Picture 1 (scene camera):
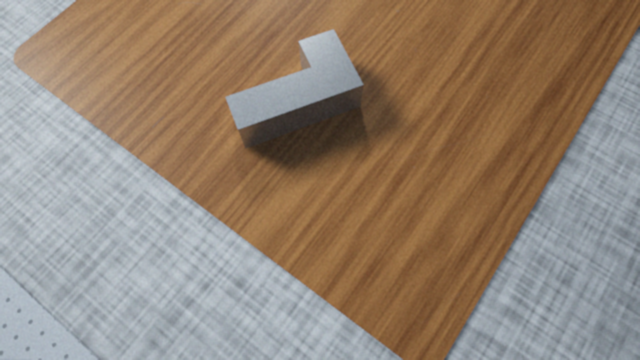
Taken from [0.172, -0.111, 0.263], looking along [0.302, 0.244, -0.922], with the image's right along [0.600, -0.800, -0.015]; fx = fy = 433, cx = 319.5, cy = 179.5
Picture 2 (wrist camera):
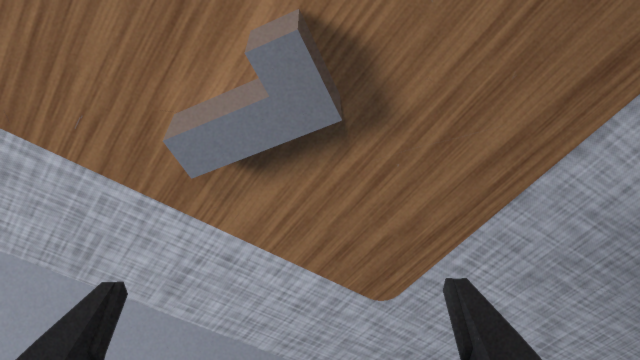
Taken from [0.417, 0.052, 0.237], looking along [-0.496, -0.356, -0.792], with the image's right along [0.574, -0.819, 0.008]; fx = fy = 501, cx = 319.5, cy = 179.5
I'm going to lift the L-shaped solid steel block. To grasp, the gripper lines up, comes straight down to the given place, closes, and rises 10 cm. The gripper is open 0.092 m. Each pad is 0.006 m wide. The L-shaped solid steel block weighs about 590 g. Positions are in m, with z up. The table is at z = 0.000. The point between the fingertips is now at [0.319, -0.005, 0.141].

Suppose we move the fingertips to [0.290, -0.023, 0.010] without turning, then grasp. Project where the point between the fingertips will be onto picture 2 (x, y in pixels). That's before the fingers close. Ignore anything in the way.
[295, 137]

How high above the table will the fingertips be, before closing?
0.010 m

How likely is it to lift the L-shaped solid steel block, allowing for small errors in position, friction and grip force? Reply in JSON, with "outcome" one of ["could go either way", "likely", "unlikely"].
{"outcome": "unlikely"}

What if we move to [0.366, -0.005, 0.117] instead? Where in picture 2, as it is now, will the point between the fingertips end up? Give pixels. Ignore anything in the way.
[379, 127]

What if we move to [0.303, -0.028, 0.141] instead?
[319, 337]
